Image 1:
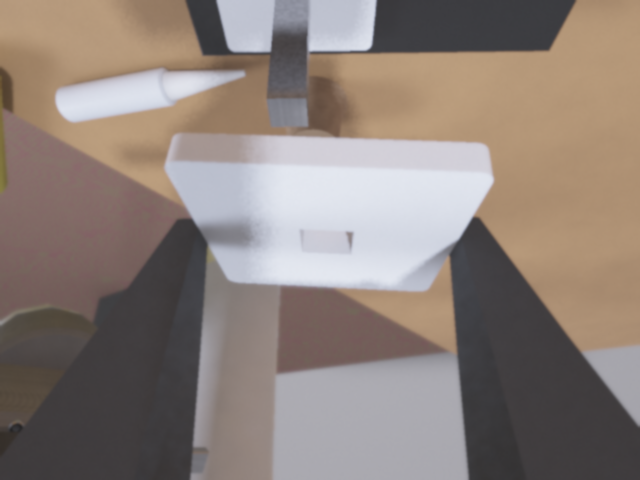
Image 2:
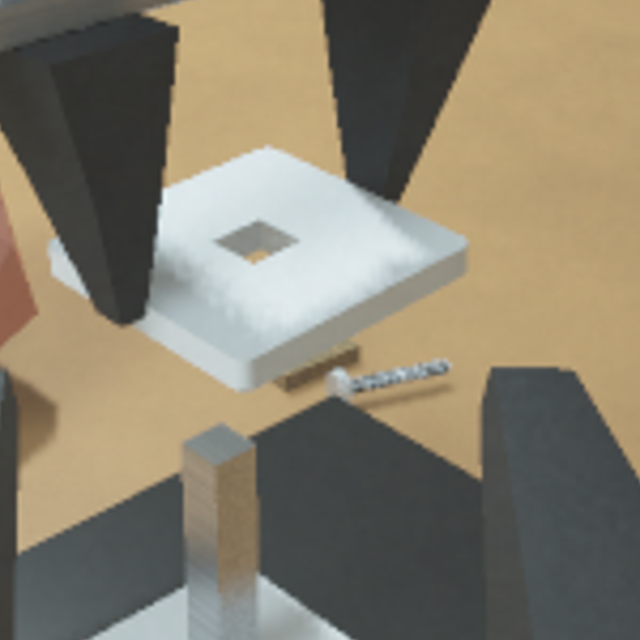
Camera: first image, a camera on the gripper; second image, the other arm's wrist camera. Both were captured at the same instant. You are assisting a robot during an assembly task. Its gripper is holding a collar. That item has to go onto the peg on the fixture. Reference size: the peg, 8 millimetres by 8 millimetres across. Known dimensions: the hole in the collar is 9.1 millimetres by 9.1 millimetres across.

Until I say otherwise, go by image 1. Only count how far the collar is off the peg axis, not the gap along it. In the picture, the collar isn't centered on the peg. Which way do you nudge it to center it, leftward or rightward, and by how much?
Leftward, 8.3 mm
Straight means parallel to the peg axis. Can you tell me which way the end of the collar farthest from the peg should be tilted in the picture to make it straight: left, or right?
Right
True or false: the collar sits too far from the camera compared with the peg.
False
